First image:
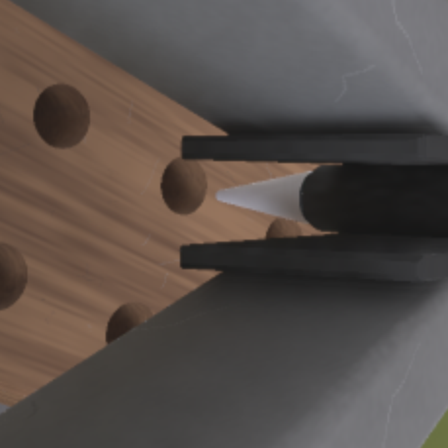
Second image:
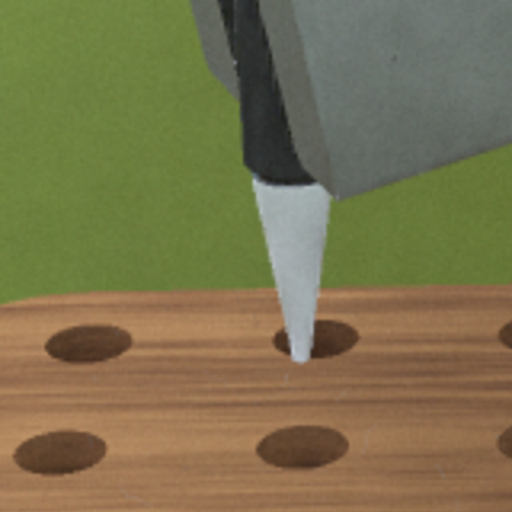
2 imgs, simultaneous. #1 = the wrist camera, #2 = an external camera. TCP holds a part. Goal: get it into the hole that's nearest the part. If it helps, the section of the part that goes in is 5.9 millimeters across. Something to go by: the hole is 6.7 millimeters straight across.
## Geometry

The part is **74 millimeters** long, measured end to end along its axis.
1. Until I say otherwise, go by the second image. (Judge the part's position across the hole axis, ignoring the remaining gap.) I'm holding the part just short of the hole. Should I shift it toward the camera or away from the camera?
I should shift it toward the camera.
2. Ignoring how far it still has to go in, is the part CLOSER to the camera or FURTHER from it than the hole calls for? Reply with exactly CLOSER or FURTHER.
FURTHER
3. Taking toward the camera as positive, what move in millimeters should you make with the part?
1 mm
